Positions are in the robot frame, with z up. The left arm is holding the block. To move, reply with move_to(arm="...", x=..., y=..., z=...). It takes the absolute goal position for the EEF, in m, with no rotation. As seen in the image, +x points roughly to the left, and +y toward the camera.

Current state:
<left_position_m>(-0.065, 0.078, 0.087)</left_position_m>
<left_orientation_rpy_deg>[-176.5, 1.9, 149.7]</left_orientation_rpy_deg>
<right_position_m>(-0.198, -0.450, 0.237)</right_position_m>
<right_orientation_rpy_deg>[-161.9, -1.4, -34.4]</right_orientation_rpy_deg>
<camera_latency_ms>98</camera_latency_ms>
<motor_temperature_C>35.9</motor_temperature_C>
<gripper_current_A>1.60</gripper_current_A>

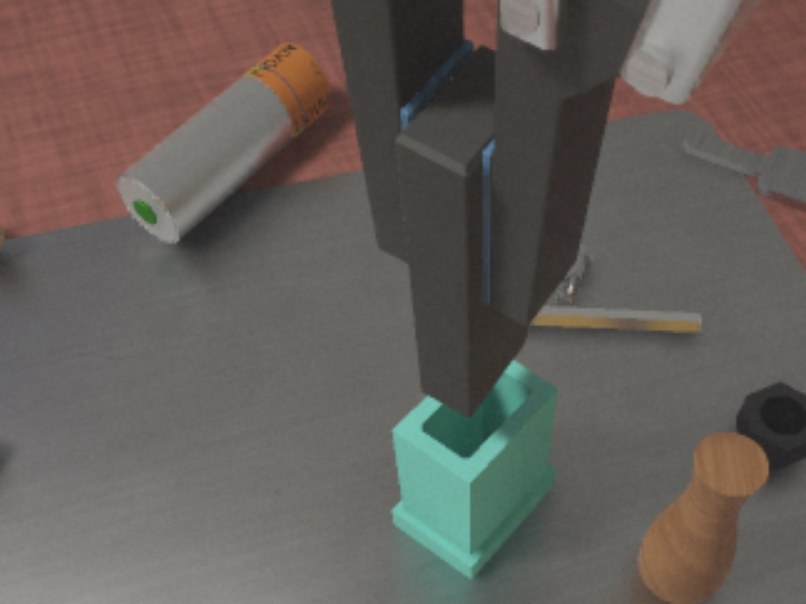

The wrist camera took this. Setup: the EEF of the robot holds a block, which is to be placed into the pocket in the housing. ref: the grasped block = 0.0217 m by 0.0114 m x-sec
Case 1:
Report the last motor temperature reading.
35.9 C
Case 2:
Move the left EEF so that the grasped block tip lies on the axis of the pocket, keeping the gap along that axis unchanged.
move_to(arm="left", x=-0.065, y=0.077, z=0.087)
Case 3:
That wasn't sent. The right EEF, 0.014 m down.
move_to(arm="right", x=-0.198, y=-0.450, z=0.223)
